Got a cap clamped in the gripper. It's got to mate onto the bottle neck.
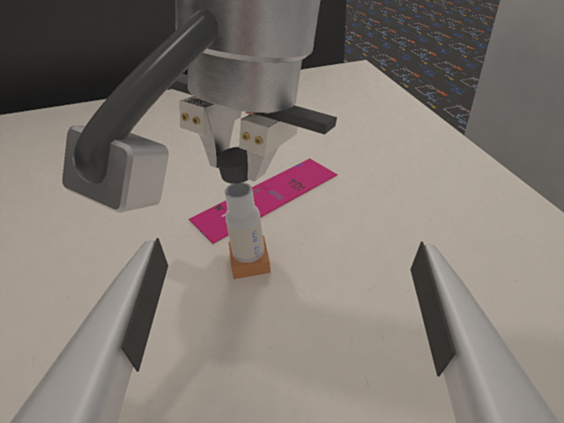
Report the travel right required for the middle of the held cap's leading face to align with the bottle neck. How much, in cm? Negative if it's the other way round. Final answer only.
-0.2
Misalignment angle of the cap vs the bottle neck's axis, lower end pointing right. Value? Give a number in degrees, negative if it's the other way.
5
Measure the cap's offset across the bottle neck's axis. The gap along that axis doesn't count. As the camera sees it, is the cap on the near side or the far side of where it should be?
the far side
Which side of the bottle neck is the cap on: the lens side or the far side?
the far side
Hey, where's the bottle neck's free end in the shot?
(238, 189)
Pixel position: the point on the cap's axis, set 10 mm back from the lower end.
(235, 160)
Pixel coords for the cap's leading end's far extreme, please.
(236, 163)
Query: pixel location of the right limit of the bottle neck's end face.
(252, 187)
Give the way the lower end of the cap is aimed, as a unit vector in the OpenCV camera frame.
[0.12, 0.72, 0.68]
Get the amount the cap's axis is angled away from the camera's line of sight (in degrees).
54
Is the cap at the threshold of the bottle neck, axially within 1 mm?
No
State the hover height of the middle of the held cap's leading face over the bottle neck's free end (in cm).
1.2
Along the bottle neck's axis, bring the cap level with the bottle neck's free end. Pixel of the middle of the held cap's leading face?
(240, 187)
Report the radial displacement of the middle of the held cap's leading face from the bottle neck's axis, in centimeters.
0.3
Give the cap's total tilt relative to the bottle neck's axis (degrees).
5
